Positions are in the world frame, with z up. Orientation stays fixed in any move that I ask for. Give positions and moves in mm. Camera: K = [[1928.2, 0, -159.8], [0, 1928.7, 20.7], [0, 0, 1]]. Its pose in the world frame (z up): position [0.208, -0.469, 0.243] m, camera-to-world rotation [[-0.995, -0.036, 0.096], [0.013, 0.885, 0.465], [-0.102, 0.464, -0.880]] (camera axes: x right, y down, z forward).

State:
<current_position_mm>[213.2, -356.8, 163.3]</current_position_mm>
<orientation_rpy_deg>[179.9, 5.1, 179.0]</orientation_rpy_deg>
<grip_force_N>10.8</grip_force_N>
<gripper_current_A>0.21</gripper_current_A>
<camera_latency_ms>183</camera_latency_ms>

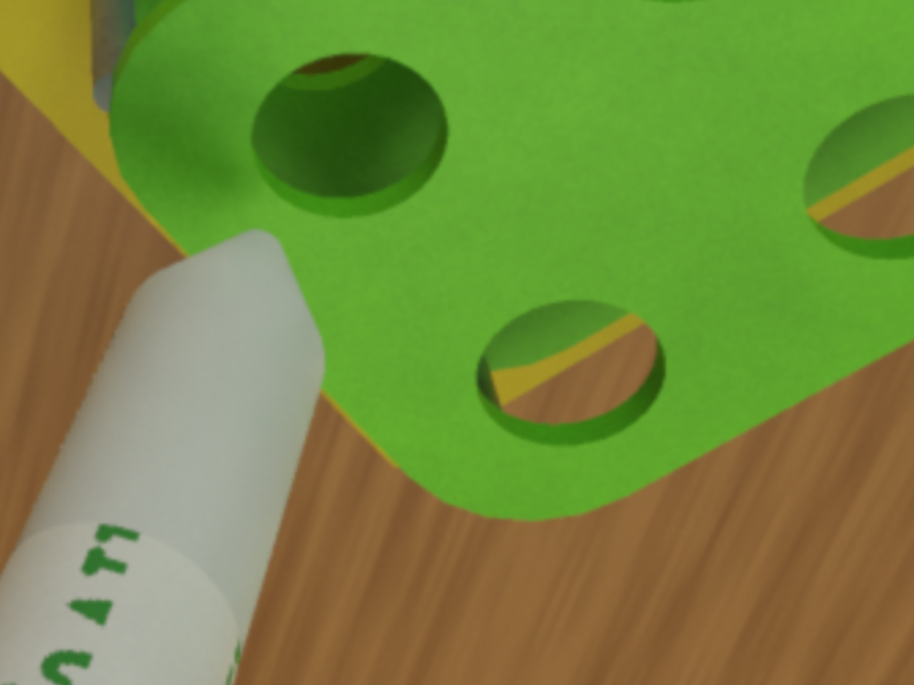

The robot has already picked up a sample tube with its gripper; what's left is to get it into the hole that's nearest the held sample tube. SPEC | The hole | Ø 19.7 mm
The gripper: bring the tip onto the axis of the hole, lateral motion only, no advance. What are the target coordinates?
[204.1, -365.5, 163.3]
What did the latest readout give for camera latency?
183 ms
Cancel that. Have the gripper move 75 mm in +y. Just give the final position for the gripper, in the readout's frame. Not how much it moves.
[213.2, -281.8, 163.3]
